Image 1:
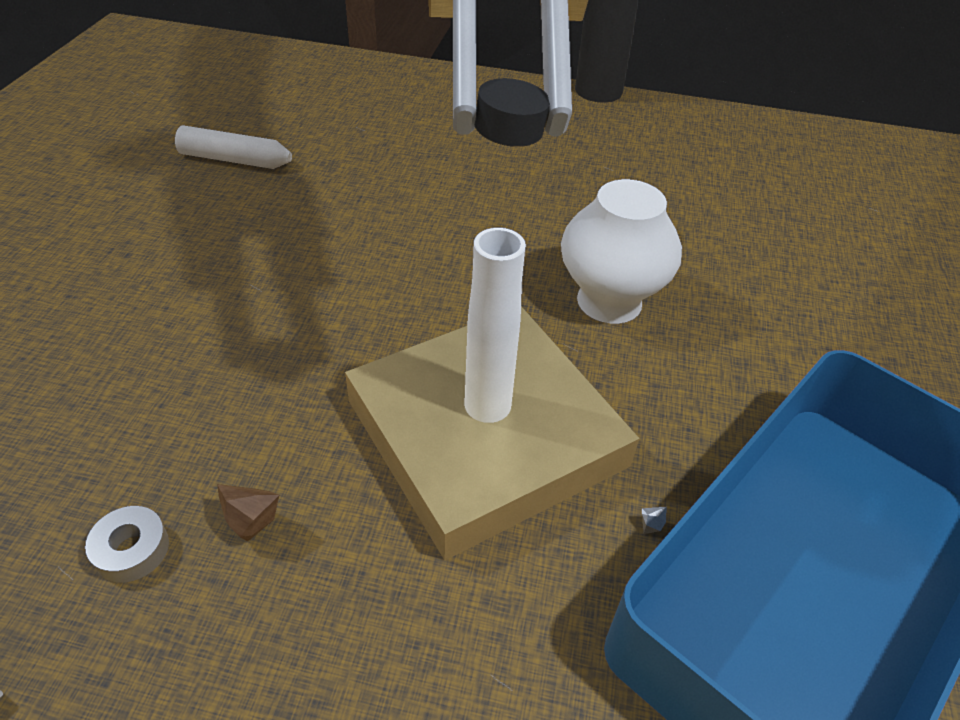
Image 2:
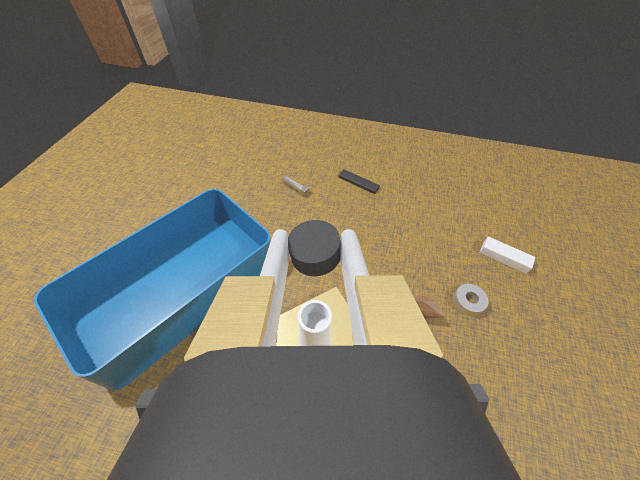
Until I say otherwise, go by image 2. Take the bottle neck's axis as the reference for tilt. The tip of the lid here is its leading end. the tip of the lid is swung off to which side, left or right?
right

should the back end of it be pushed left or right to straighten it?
right

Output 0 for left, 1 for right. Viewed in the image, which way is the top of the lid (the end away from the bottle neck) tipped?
0

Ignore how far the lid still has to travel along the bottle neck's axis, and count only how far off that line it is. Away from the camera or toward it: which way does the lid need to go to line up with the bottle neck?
toward

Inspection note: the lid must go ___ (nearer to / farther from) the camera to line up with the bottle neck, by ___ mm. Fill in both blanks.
Nearer to, 9.5 mm
